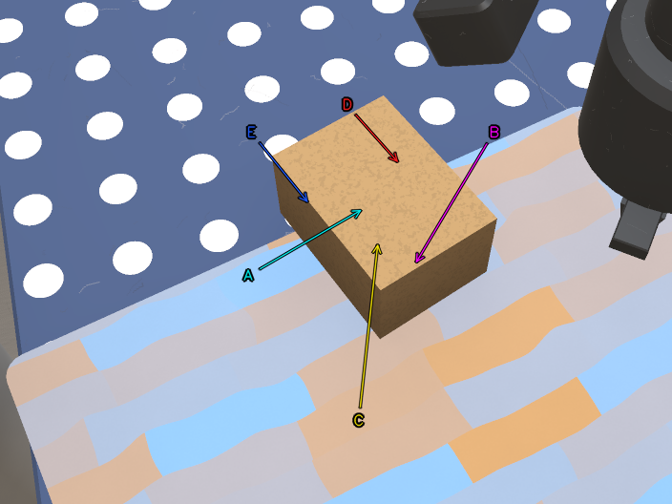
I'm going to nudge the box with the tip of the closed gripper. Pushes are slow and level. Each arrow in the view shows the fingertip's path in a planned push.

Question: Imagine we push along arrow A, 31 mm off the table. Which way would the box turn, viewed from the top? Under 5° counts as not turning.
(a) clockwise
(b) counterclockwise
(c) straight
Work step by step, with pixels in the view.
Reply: The push goes from [259, 268] to [360, 210].
In the view, it goes mostly right.
The center of mass is at [381, 215]. Projected to the push's height, it's at [381, 198].
The push's line passes through the center of mass.
Pushing right, through the center of mass, slides it with almost no turn.
Answer: c
